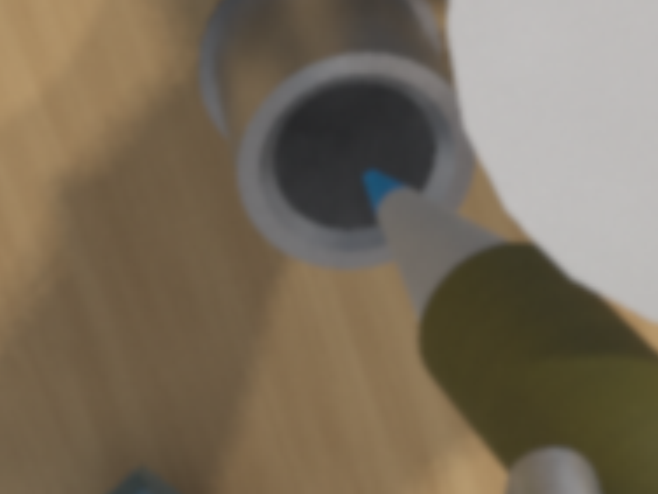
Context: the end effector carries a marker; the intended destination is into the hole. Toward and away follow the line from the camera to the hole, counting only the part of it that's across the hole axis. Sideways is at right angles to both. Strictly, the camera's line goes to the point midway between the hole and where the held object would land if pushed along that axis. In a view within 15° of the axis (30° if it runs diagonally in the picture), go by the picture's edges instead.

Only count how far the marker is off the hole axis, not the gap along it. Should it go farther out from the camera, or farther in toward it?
Farther out from the camera, 2 mm.
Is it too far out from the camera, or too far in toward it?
Too far in toward the camera, 2 mm.
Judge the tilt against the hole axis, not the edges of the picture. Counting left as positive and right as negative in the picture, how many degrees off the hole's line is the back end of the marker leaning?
-12°
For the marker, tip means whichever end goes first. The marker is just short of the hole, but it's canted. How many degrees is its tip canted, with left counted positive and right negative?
+12°
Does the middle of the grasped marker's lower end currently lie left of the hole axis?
No
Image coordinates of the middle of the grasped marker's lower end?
(371, 177)
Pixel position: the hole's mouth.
(357, 164)
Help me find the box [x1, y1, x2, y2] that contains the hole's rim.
[274, 88, 439, 238]
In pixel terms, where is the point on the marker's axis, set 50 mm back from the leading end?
(560, 387)
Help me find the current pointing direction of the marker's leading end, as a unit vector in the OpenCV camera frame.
[-0.30, -0.43, 0.85]
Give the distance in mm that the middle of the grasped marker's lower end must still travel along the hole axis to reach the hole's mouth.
7 mm
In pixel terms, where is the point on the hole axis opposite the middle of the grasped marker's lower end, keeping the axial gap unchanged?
(367, 191)
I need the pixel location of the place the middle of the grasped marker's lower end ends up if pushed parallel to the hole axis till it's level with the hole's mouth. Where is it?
(361, 151)
